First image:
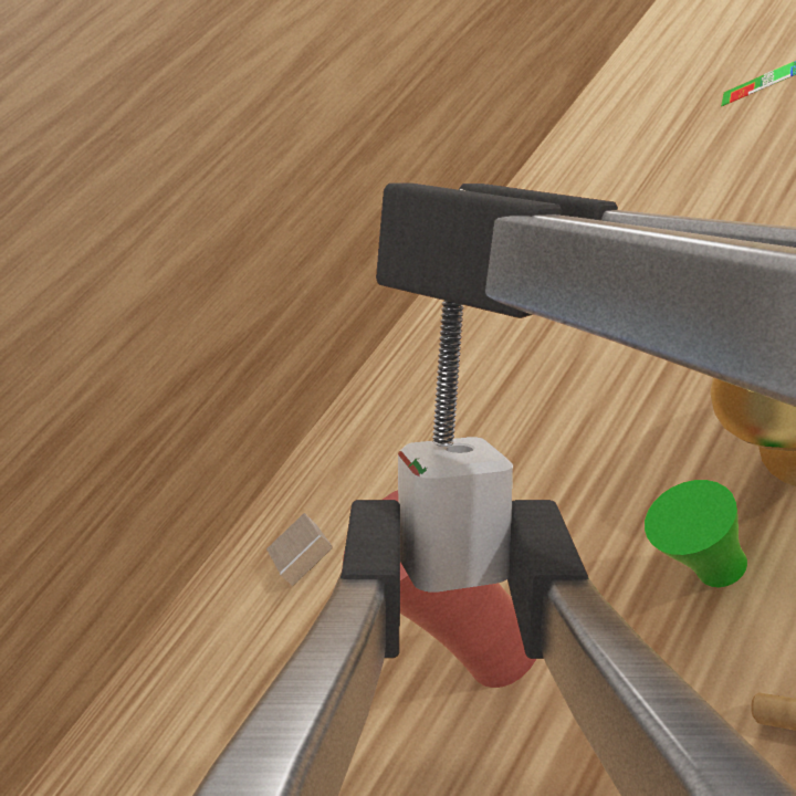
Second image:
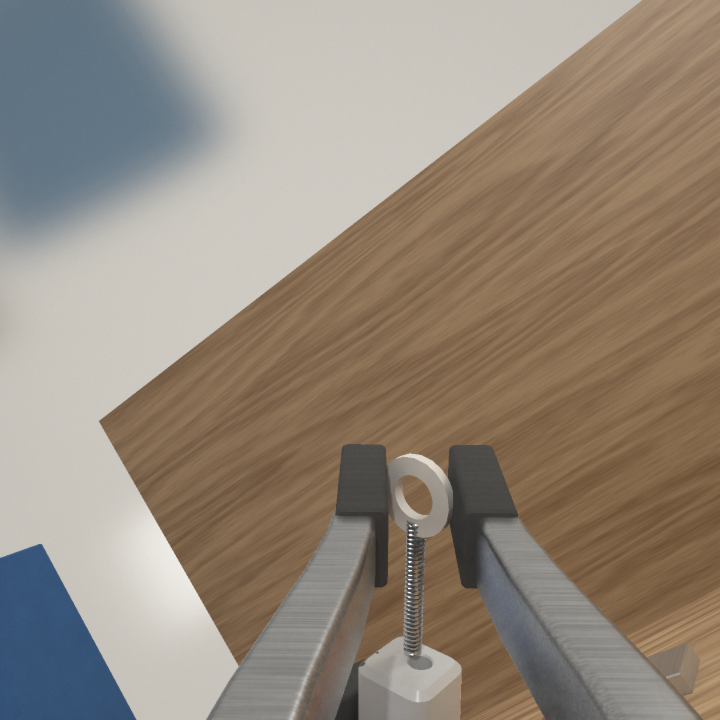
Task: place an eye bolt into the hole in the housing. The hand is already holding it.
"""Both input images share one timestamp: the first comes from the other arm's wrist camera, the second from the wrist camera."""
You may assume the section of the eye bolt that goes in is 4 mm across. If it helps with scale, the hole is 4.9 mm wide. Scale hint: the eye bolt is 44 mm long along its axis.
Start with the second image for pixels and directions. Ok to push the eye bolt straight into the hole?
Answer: No. Swing the eye bolt's rear end 4 degrees further from the camera, pivoting on its tip. Move the eye bolt 1.7 mm to the right and 2.4 mm nearer to the camera. Then slide it straight in.
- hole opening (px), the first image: (459, 447)
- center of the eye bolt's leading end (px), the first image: (443, 443)
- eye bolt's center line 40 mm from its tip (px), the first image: (459, 212)
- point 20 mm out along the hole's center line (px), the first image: (460, 337)
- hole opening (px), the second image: (420, 661)
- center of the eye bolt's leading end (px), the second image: (412, 650)
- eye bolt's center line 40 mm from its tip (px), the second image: (417, 473)
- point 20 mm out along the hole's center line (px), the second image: (422, 571)
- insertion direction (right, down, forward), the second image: [0.00, 0.98, 0.18]
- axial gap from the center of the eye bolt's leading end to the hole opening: 0.9 mm
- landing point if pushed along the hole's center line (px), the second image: (412, 654)
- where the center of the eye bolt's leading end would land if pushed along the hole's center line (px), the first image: (443, 447)
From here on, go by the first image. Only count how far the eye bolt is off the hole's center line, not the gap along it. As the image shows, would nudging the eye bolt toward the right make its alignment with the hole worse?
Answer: No
